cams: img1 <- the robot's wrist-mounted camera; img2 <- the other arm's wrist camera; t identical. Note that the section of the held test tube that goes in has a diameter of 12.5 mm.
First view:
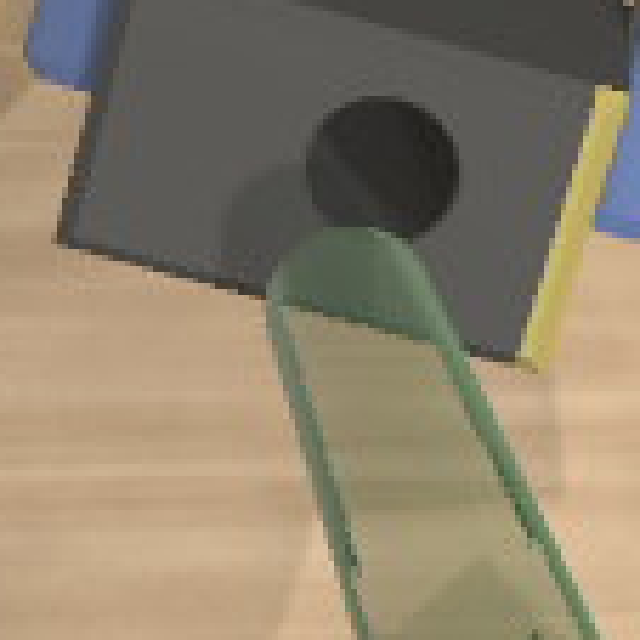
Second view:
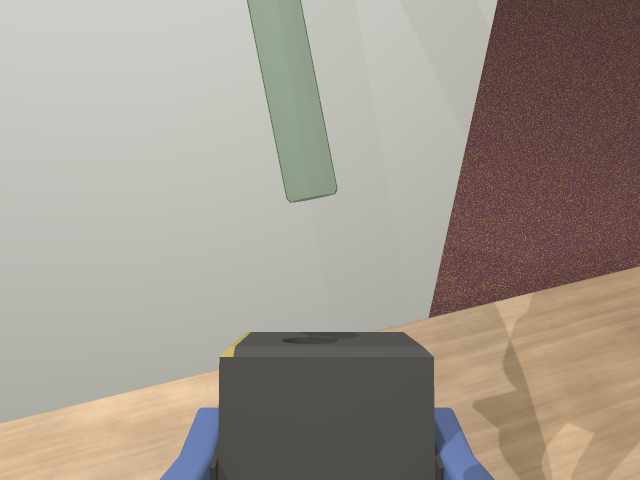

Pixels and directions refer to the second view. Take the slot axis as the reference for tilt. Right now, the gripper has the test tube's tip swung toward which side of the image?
Right
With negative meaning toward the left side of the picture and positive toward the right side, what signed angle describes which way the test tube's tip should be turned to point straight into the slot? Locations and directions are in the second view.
-11°
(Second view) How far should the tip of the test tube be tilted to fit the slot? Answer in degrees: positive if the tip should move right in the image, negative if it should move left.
-11°
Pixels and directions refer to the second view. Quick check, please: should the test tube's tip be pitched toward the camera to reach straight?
Yes
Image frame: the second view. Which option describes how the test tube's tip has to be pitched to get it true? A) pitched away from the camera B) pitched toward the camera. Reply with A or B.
B
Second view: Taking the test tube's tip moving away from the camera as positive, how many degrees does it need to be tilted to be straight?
-5°
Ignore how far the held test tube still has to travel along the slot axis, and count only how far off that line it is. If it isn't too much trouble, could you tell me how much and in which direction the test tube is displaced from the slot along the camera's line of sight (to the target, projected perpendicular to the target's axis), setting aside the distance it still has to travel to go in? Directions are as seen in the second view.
2 mm toward the camera
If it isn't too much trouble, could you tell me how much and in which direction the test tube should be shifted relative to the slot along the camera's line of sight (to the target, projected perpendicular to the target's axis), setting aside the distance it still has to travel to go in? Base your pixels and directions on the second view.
2 mm away from the camera
